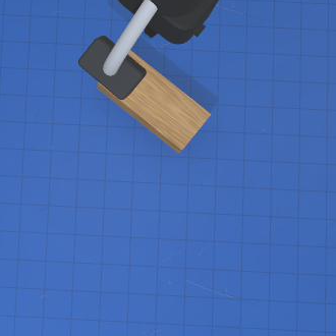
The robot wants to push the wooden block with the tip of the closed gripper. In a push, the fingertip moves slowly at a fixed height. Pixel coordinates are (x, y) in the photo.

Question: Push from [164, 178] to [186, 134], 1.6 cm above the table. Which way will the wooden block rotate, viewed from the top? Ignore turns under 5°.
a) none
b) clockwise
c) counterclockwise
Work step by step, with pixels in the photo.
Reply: In the photo, it goes mostly up.
The center of mass is at [153, 100].
The push's line passes right of the center of mass.
Pushing up, right of the center of mass, turns it counterclockwise.
Answer: c
